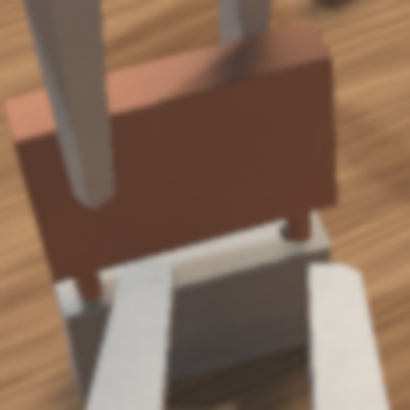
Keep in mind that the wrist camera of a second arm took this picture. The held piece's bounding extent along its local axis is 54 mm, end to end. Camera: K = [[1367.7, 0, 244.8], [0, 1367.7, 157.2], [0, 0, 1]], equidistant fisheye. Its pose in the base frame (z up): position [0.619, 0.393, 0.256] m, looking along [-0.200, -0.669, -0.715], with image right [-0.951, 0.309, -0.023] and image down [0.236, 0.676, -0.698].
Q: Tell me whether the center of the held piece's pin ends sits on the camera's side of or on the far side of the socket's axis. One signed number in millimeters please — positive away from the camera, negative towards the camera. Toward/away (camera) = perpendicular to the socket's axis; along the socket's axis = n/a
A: -4.5
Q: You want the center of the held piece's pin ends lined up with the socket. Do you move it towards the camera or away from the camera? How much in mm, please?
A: Away, 4.5 mm
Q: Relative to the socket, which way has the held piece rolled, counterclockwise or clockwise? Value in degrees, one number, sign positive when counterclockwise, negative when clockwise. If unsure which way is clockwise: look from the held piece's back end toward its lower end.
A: -1
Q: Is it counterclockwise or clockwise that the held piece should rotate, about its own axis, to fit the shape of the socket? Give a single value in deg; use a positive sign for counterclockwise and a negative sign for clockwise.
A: +1
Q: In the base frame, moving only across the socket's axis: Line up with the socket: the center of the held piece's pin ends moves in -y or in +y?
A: -y
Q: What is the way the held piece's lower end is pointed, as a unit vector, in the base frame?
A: [-0.05, -0.01, -1.00]
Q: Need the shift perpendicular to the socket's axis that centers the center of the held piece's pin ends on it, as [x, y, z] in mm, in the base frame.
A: [-0.2, -4.6, 0.0]
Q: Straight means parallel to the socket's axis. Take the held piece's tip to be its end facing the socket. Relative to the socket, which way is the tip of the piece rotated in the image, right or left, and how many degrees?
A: Right, 3 degrees
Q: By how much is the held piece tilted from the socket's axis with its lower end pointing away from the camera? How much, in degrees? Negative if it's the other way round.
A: +1
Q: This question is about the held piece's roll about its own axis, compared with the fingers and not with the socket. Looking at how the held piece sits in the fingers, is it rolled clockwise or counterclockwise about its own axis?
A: Clockwise
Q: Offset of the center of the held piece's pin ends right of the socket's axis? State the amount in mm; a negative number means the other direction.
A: +0.9
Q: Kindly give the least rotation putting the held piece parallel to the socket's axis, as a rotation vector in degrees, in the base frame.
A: [1, -3, 0]
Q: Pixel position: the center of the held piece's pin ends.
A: [196, 264]
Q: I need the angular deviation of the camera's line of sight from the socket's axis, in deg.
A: 40°
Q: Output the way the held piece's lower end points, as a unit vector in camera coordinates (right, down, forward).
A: [0.07, 0.68, 0.73]
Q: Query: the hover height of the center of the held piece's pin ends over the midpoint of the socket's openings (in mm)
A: 3.2 mm
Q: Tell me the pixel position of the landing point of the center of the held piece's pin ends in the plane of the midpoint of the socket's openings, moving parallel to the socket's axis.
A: [197, 273]
